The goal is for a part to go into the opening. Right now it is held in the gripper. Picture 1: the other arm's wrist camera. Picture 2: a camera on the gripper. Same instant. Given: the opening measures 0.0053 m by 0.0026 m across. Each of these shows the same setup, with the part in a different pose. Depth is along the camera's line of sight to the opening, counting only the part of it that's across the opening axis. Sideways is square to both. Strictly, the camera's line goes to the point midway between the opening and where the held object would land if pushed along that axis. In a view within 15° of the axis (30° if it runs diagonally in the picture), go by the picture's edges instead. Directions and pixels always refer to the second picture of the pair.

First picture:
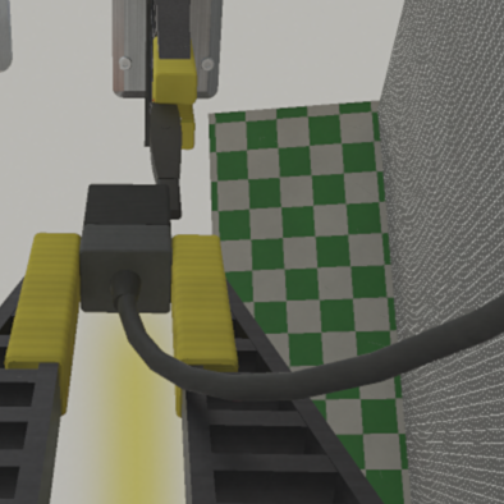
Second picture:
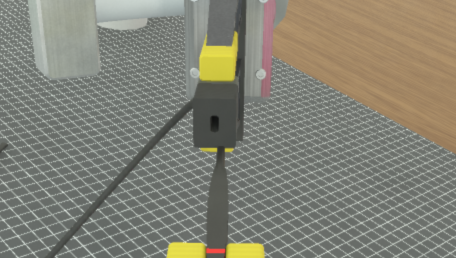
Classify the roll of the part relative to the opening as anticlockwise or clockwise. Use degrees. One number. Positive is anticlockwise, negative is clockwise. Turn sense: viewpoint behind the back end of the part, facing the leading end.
0
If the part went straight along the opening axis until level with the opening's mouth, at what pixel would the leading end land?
(221, 149)
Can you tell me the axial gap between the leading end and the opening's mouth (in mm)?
3.4

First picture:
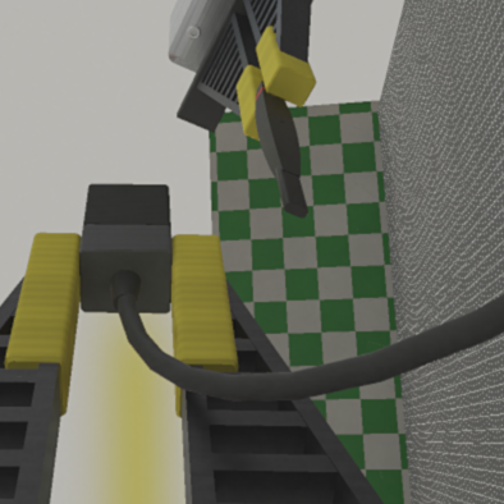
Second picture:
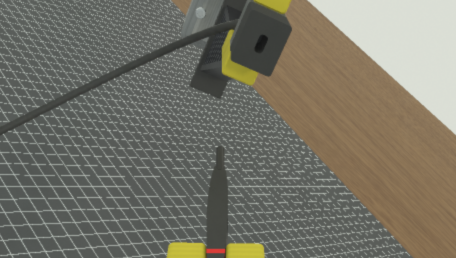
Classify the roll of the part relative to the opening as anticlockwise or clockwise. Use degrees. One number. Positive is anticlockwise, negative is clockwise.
+23
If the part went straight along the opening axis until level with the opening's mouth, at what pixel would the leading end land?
(220, 147)
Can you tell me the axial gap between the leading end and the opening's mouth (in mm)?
4.9

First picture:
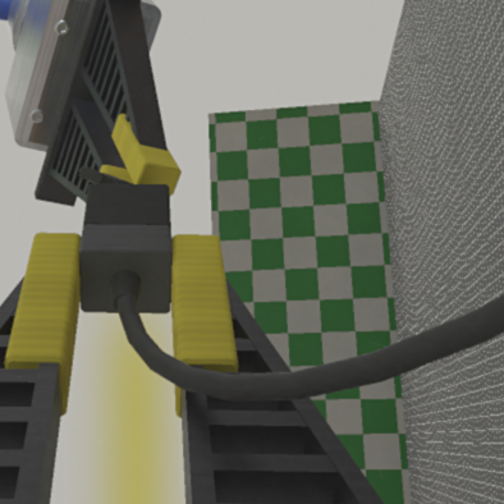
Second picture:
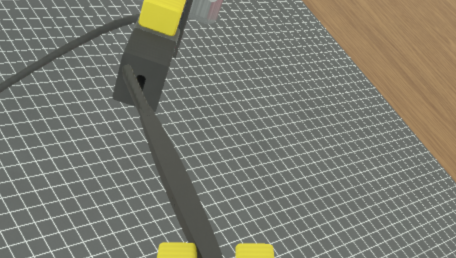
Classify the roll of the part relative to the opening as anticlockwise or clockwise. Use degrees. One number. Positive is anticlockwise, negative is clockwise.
+18
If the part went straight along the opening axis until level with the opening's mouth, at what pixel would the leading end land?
(133, 54)
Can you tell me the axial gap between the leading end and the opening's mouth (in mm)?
9.3

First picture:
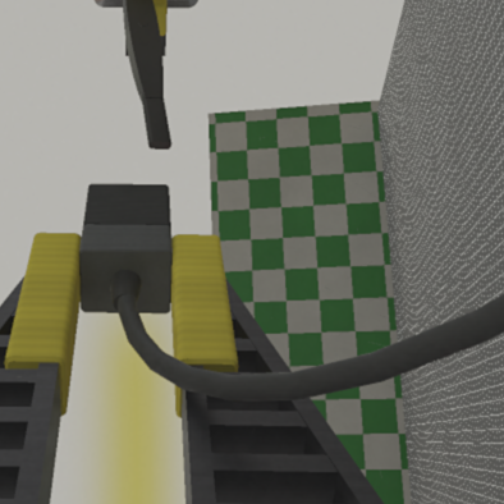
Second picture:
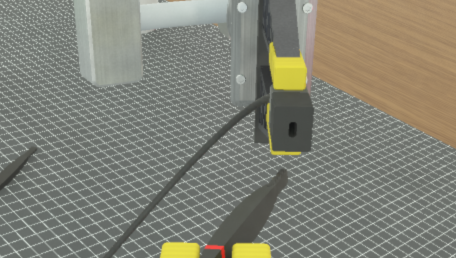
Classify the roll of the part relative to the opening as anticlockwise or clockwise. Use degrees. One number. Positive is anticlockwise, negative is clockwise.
+7
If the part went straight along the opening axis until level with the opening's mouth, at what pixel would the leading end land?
(279, 147)
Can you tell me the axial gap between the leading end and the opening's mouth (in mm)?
22.7
